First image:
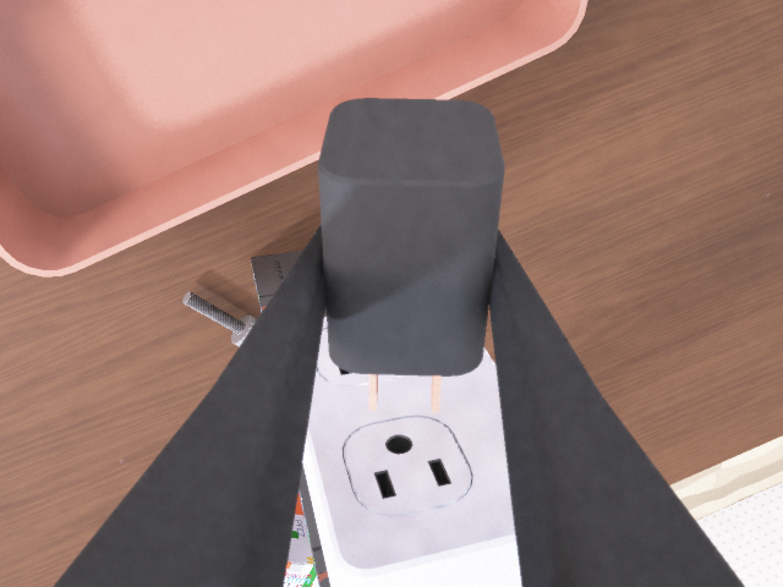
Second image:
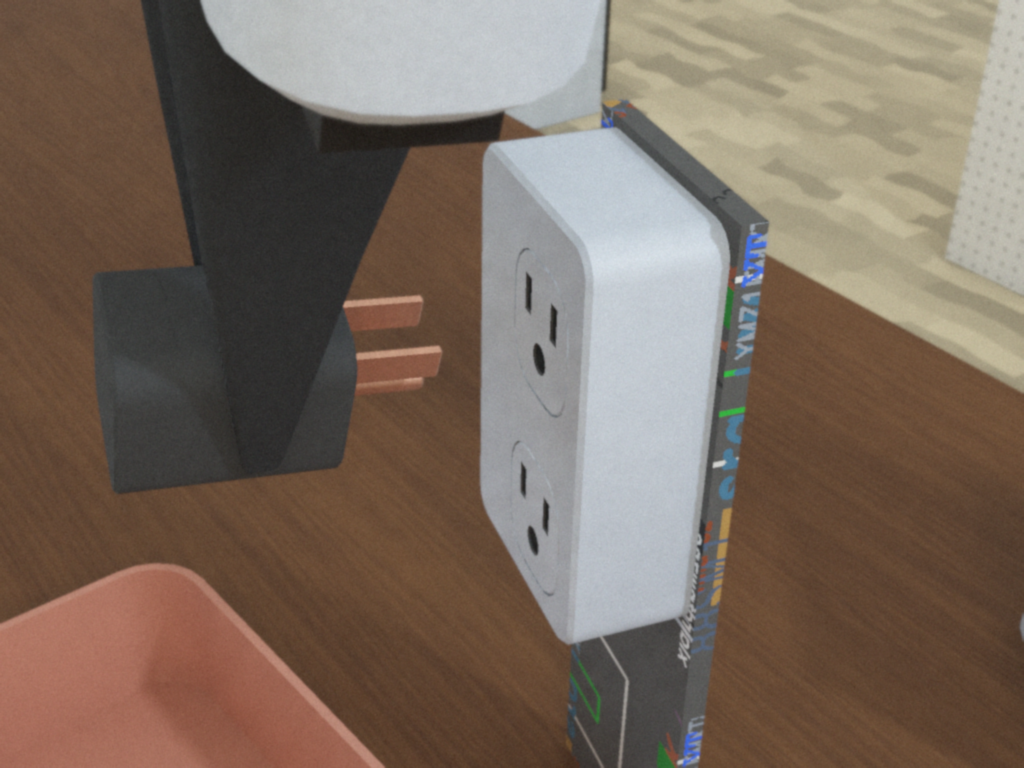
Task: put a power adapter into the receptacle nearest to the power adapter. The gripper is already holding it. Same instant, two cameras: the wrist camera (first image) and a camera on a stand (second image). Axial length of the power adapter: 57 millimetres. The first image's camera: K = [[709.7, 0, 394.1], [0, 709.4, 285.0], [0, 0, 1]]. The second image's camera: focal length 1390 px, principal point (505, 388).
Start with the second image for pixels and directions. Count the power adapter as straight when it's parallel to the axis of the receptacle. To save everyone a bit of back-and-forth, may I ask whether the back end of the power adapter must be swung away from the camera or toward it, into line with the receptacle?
Away
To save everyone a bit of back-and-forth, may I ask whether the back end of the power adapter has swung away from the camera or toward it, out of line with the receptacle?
Toward
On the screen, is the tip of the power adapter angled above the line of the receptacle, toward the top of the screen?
No
